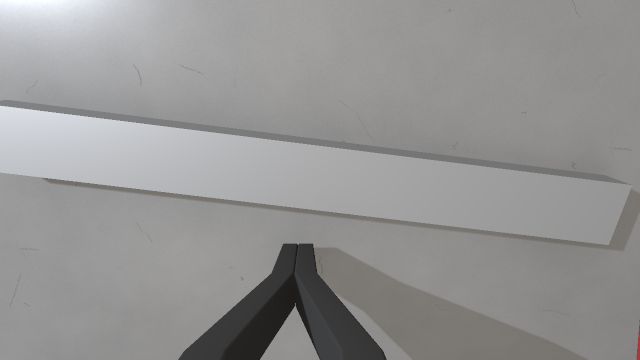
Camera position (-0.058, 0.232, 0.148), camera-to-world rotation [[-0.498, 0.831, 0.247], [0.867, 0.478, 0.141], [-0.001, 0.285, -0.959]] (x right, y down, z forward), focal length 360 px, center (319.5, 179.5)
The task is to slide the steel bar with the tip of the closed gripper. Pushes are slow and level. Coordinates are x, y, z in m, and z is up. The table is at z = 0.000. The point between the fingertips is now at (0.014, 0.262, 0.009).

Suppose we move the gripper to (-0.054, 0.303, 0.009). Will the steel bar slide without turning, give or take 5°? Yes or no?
No
